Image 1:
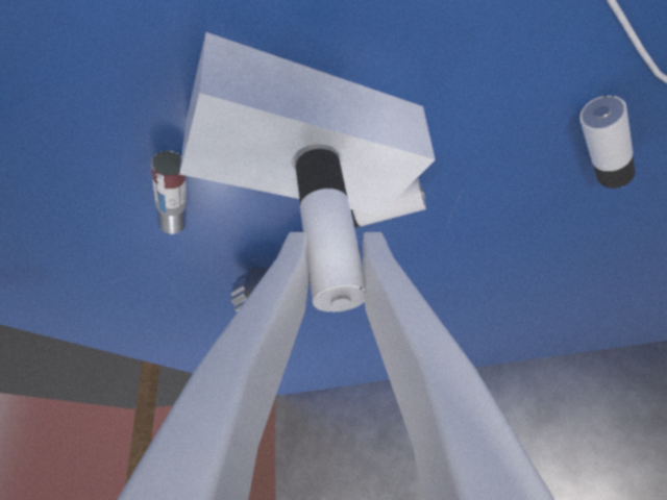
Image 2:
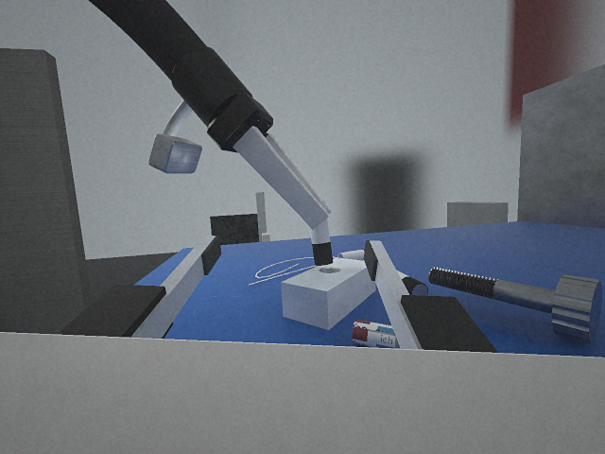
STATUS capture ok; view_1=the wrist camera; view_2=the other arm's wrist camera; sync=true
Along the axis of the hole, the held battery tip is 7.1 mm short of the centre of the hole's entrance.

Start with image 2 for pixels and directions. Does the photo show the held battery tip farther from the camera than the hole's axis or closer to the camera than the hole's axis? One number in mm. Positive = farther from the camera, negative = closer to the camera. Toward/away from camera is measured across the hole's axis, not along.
1
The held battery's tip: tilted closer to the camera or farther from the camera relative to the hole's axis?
Closer
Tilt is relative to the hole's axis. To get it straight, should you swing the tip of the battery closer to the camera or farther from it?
farther
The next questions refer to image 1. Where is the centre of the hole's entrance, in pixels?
(317, 161)
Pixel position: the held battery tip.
(317, 164)
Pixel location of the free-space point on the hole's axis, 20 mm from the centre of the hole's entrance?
(319, 196)
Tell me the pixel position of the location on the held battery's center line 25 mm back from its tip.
(324, 206)
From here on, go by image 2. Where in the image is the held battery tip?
(323, 263)
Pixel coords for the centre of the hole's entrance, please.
(329, 269)
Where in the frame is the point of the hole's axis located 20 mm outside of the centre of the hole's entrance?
(329, 252)
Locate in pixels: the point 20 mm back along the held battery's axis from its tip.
(321, 246)
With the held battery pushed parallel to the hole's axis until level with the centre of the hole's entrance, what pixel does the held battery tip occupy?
(324, 269)
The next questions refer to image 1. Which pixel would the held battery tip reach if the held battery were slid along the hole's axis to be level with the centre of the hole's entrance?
(316, 153)
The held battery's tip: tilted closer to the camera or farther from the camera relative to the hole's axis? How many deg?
6 degrees farther
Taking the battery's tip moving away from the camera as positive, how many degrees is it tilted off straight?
6°
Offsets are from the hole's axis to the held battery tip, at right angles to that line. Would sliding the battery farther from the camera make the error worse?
No
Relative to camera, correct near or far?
Far
